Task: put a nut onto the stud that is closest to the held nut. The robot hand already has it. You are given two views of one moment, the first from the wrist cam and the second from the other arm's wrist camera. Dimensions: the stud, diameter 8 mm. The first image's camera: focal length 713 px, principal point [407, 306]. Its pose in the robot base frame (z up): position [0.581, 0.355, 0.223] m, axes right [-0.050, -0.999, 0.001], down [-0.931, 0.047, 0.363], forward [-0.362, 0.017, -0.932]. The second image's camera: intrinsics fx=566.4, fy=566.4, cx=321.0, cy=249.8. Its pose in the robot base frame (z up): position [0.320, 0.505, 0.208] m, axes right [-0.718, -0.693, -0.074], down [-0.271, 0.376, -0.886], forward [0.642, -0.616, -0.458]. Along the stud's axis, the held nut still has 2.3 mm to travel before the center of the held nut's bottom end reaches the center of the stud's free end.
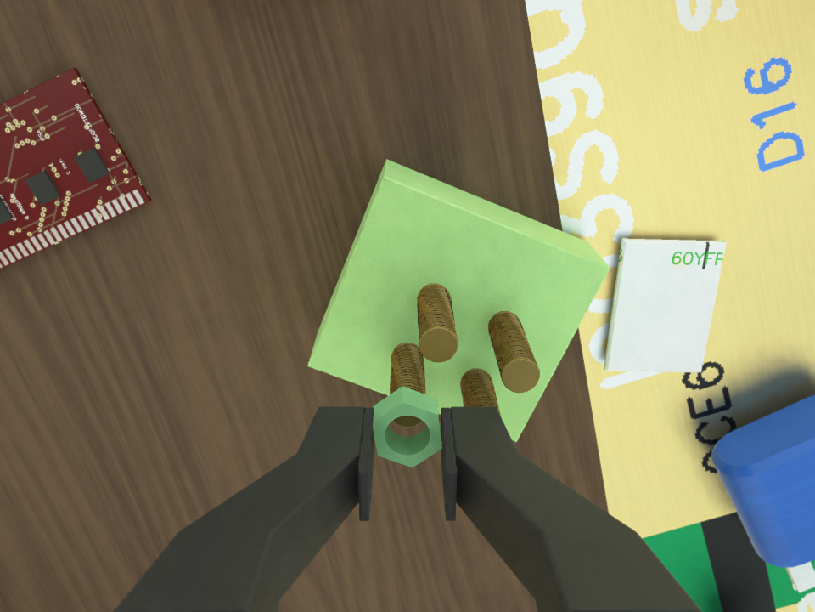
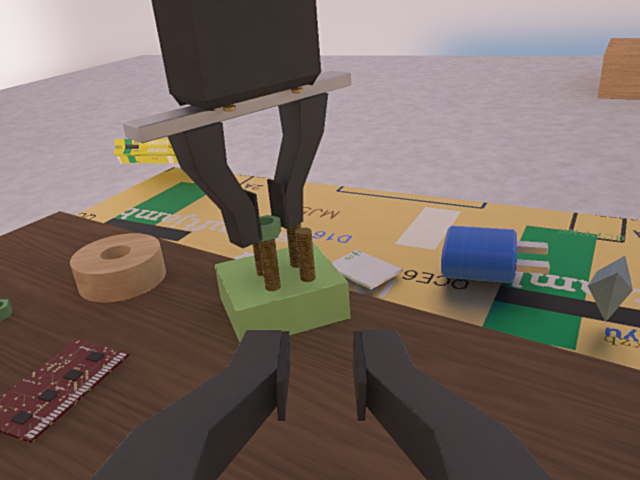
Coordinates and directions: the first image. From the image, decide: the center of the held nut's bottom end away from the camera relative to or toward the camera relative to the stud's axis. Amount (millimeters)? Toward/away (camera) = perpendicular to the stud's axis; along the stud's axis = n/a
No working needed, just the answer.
away, 0.1 mm
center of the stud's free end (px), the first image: [407, 411]
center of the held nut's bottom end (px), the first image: [407, 417]
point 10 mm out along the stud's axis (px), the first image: [407, 437]
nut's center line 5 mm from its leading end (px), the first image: [407, 430]
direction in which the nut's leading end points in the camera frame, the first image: [0.00, -0.36, 0.93]
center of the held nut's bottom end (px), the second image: [266, 234]
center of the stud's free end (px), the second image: [266, 239]
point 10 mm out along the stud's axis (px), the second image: [264, 219]
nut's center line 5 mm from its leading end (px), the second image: [264, 224]
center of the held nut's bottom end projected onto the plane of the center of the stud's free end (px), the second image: [266, 239]
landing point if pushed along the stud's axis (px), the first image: [407, 412]
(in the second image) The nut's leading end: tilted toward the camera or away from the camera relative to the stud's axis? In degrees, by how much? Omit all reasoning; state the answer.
toward, 0.1°
